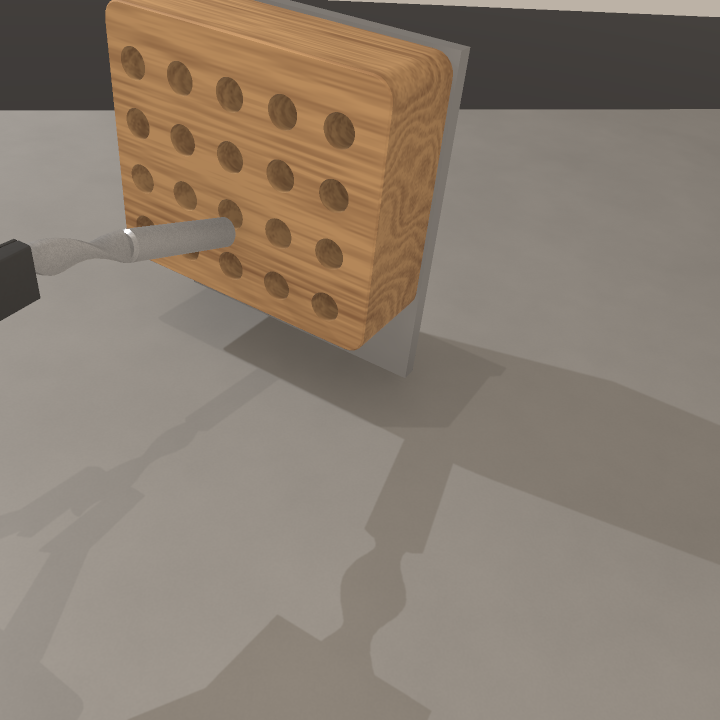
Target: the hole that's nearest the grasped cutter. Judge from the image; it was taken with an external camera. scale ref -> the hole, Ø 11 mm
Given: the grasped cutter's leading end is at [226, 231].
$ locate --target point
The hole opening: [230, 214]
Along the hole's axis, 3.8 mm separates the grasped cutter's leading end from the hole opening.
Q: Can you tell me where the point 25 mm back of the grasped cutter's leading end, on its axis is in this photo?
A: [170, 239]

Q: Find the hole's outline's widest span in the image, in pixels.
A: 33

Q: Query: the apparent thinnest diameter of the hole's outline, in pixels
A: 22

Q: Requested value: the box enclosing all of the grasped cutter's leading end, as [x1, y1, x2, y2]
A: [218, 219, 235, 243]

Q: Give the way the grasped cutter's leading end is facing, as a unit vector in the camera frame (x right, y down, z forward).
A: [0.56, -0.23, 0.79]

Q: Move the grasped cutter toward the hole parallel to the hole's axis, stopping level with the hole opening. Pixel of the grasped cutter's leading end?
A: [233, 227]

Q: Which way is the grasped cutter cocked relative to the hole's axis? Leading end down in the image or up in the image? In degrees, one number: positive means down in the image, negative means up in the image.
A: 14

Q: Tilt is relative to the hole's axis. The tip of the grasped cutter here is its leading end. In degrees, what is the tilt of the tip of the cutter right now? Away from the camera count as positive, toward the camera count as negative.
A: +4°

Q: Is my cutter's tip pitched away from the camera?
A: Yes.

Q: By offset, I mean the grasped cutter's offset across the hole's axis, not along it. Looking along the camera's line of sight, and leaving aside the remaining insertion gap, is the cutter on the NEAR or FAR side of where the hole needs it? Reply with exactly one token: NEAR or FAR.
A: FAR

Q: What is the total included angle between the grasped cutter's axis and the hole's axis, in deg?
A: 15
